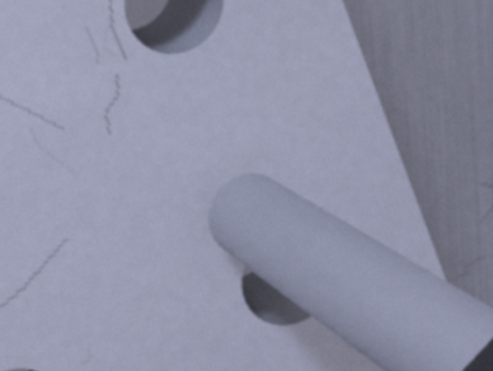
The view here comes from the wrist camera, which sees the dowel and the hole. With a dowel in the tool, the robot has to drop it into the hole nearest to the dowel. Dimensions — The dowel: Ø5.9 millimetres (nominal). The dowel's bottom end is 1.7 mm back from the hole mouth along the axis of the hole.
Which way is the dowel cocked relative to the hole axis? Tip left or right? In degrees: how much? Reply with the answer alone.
Left, 2°

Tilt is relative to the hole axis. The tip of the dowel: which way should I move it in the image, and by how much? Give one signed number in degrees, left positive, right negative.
-2°

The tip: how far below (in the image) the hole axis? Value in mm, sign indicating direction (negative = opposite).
-5.4

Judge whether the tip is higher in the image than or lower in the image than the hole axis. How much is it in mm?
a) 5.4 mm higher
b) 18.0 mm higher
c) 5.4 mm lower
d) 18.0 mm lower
a

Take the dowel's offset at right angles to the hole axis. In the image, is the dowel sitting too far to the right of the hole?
No

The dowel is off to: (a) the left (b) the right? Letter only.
a

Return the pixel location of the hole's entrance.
x=287, y=279

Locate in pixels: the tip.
x=247, y=213

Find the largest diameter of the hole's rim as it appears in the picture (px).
97 px

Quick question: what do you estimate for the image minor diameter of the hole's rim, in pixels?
87 px

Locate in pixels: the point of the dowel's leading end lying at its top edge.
x=248, y=178

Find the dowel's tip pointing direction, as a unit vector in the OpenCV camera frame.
[-0.20, -0.32, 0.92]

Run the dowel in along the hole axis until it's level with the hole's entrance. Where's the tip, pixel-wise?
x=239, y=208
